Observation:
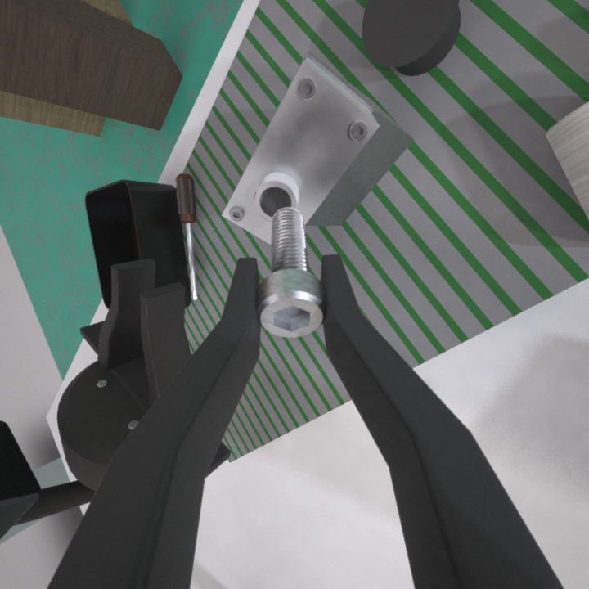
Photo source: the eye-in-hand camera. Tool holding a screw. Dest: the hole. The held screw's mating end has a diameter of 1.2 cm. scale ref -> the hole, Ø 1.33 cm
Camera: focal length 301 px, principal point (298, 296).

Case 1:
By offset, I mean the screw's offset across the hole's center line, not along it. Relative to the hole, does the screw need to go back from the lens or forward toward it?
Back from the lens, 2 mm.
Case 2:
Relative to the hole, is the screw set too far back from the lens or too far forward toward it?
Too far forward toward the lens, 2 mm.
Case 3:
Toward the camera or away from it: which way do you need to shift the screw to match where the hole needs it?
Away
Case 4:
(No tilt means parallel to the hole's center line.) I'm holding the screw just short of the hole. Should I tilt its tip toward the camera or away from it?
Away from the camera.
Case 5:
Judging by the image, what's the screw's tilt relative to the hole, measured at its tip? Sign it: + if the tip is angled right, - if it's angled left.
-8.1°
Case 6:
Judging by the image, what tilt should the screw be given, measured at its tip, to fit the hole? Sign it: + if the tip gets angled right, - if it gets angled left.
8.1°
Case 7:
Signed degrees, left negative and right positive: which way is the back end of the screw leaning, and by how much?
+8.1°
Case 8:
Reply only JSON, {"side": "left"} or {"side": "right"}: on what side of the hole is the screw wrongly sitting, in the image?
{"side": "right"}
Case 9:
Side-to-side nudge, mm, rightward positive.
-6 mm
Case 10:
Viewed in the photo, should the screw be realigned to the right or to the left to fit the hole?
Left
